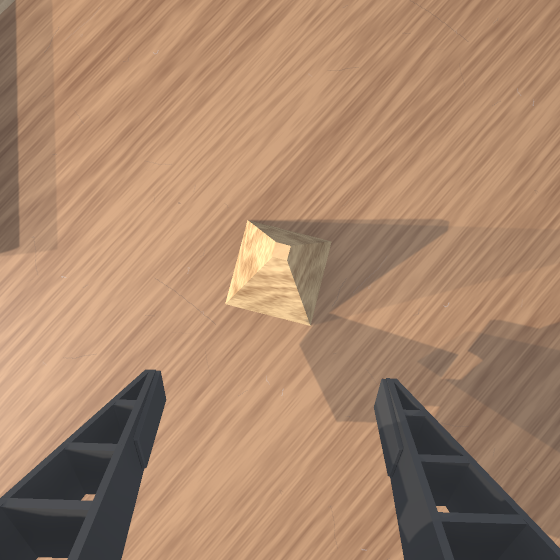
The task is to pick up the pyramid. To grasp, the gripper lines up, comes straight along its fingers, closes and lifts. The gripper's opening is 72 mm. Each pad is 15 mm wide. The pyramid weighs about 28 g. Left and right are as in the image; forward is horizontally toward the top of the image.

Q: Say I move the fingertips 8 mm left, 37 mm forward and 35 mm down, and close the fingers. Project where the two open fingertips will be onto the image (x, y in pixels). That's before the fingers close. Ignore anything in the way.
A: (169, 281) and (337, 288)

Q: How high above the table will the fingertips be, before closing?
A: 20 mm

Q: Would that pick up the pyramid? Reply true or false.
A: true

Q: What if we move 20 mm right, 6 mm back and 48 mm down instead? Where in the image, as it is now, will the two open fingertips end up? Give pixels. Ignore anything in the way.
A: (236, 379) and (395, 385)

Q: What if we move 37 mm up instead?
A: (123, 412) and (414, 422)
